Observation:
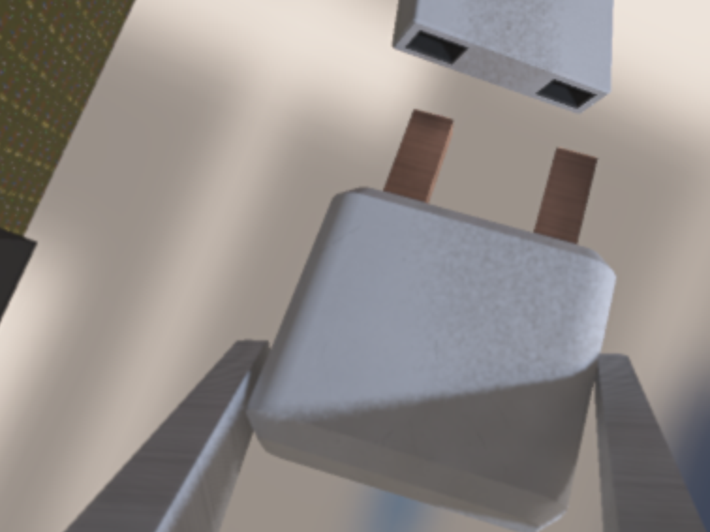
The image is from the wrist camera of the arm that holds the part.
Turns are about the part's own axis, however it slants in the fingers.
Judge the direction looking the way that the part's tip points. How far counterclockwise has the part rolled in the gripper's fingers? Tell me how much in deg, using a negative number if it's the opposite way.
-7

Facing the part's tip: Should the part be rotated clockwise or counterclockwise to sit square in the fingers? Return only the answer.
clockwise

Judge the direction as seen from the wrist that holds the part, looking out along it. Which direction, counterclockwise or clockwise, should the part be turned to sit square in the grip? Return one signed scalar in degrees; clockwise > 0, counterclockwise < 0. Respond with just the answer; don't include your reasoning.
-7

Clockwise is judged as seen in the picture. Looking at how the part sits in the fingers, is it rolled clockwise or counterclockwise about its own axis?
clockwise
